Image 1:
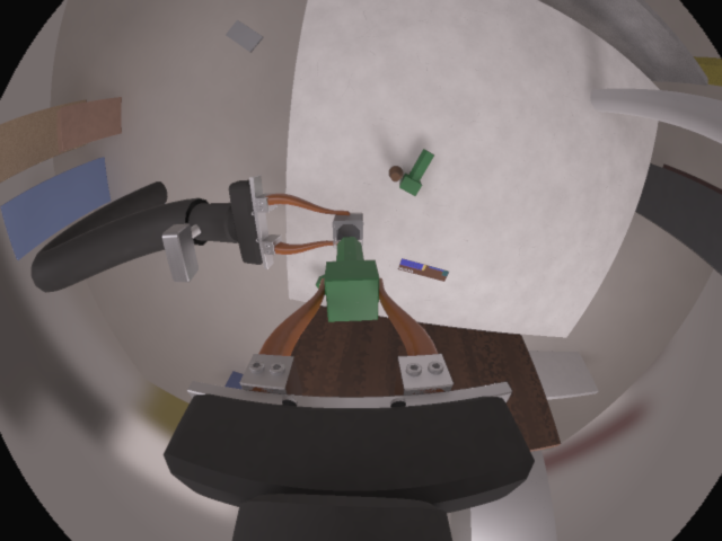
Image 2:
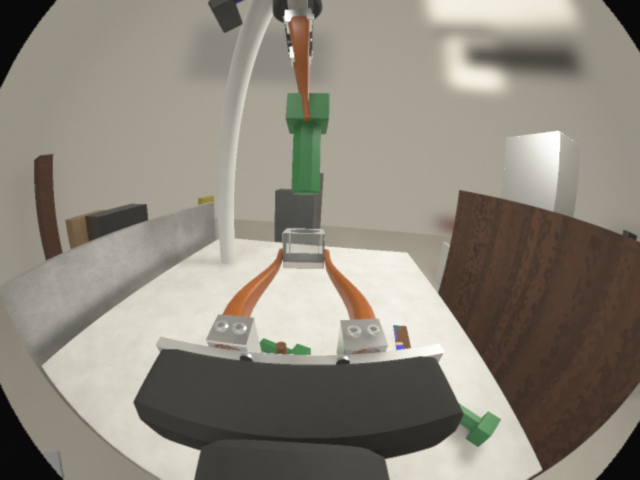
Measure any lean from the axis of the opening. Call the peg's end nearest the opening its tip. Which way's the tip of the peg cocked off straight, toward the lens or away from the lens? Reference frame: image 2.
Toward
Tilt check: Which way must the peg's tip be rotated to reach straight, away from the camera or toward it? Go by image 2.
The tip must be rotated 3° away from the camera.
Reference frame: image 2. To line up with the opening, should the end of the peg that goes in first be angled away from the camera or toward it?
away
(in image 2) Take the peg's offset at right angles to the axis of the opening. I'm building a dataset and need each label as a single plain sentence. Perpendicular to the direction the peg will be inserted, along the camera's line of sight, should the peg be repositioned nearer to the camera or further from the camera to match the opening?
It should be repositioned nearer to the camera.
